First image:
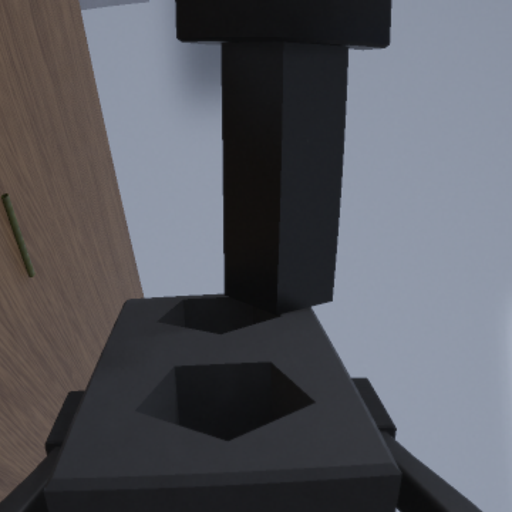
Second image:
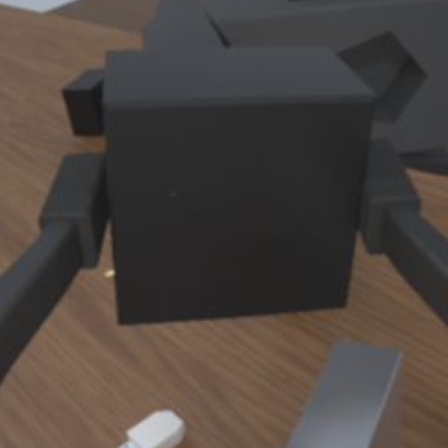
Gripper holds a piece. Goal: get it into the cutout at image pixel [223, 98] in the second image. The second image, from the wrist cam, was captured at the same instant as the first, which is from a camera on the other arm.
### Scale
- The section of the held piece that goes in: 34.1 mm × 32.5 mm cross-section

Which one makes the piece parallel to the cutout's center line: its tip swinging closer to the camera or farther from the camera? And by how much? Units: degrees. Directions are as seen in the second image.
Closer, 3°

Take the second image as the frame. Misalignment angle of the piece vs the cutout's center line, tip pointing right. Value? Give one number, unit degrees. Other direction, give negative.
-8

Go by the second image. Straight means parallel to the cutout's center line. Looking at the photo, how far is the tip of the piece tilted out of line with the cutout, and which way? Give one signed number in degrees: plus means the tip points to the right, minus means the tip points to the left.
-8°

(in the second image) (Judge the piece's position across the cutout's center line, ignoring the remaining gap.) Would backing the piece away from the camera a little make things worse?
No

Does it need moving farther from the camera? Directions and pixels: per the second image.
Yes.

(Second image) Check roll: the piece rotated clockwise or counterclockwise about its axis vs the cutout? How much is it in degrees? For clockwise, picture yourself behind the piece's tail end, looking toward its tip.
Clockwise, 9°

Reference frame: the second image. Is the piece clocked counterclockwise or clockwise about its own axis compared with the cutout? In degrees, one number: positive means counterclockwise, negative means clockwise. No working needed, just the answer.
-9
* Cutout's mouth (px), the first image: (219, 312)
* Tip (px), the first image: (278, 290)
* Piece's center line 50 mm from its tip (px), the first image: (283, 136)
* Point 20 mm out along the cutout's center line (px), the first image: (216, 248)
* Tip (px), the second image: (185, 53)
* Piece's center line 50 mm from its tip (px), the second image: (202, 106)
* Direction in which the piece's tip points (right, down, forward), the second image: [-0.16, -0.45, 0.88]
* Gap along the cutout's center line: 3.0 mm
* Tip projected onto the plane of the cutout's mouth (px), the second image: (185, 51)
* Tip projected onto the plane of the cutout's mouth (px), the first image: (278, 299)
